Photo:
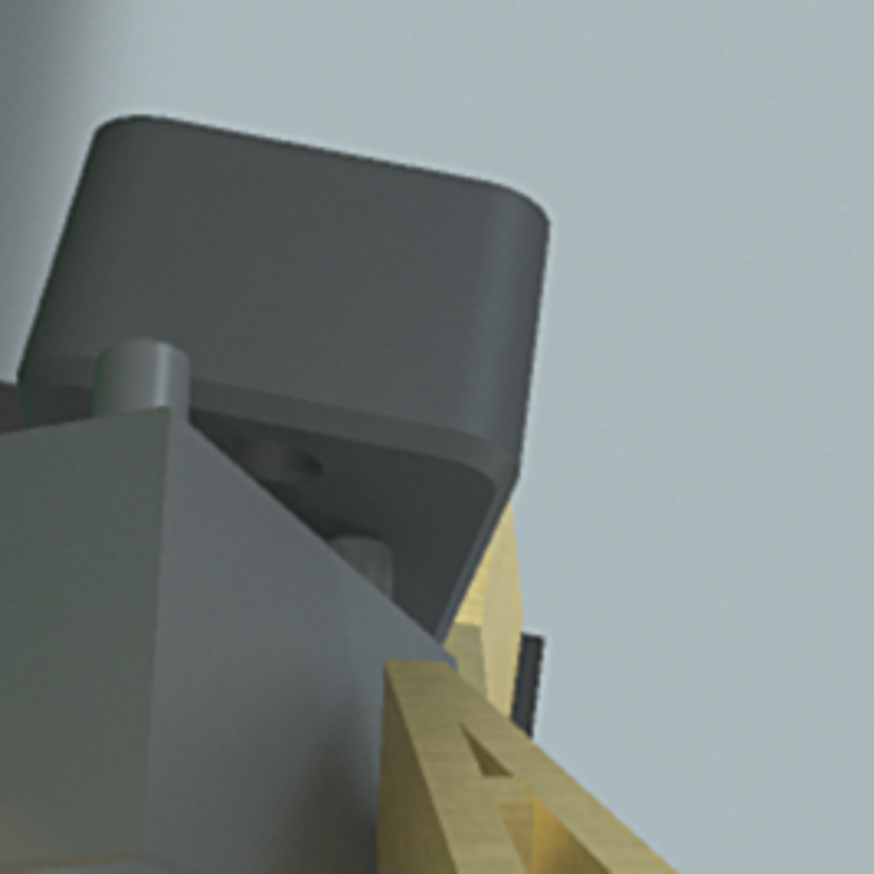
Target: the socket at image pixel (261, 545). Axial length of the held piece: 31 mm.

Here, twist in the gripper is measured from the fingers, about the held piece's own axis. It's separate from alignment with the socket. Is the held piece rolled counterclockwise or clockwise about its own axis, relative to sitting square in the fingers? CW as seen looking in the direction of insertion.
Counterclockwise
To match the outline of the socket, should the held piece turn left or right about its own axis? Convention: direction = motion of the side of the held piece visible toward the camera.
Right
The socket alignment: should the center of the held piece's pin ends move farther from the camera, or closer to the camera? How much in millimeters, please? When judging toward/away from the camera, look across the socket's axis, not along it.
Farther, 22 mm
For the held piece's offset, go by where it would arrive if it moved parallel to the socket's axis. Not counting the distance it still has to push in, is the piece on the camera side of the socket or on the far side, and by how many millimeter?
On the camera side, 22 mm.
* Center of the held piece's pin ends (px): [261, 460]
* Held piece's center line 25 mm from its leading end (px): [249, 844]
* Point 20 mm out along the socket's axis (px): [206, 803]
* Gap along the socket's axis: 2 mm
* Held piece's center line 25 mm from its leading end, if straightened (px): [177, 838]
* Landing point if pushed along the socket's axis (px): [266, 437]
